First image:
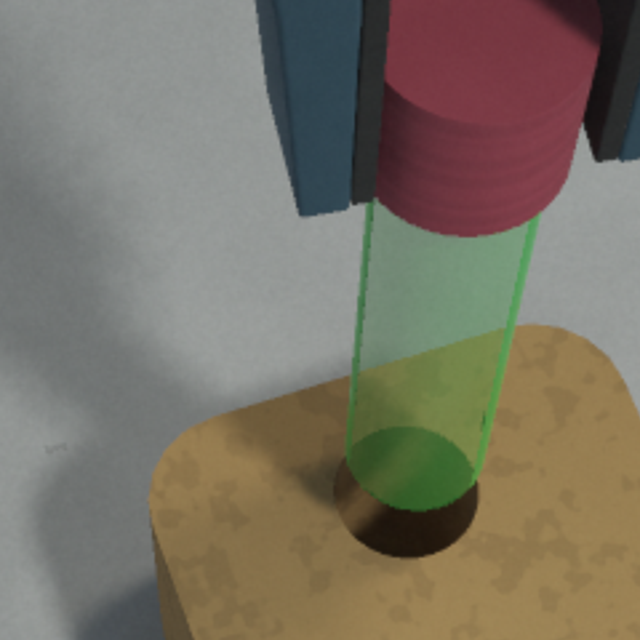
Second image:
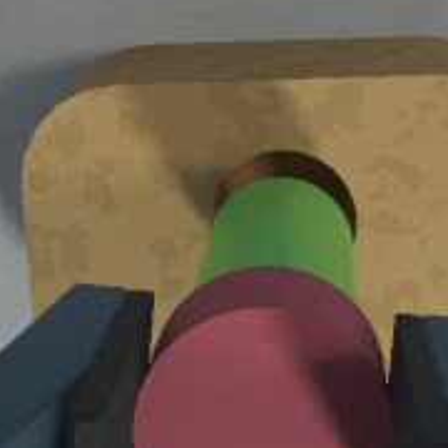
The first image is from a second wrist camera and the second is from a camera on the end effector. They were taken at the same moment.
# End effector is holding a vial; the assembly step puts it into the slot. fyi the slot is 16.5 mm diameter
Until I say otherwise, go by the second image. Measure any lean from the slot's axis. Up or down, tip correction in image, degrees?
Up 2°

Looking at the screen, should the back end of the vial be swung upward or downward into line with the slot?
downward
